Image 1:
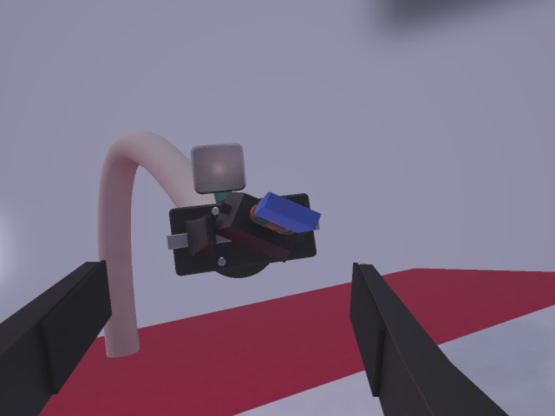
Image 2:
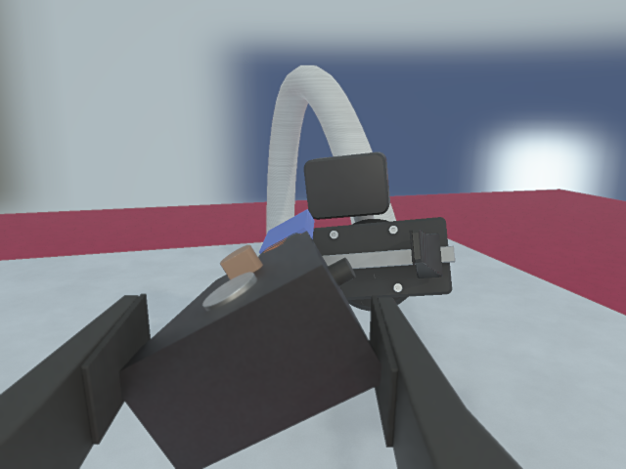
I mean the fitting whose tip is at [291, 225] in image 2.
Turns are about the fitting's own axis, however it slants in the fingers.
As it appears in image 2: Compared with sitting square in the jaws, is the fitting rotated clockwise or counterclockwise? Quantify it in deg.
counterclockwise, 30°

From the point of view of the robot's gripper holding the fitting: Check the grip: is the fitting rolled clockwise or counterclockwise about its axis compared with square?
counterclockwise

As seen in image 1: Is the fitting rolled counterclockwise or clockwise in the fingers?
clockwise

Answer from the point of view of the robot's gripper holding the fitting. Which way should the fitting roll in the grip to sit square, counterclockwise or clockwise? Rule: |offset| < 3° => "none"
clockwise
